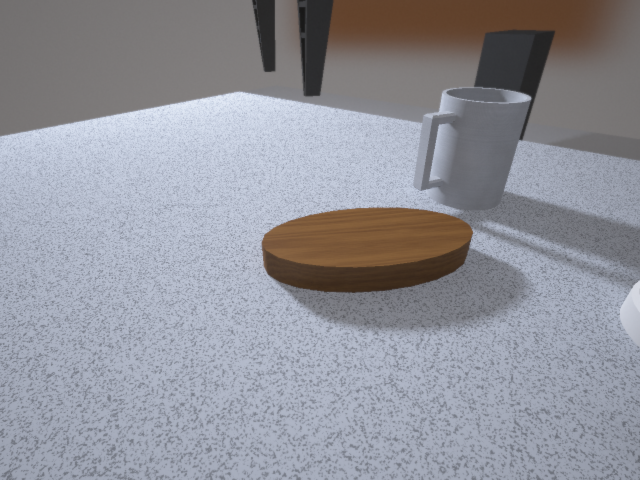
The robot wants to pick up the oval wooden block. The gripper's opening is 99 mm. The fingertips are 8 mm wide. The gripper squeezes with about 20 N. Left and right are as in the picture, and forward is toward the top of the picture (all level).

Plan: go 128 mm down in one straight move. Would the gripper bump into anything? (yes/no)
yes
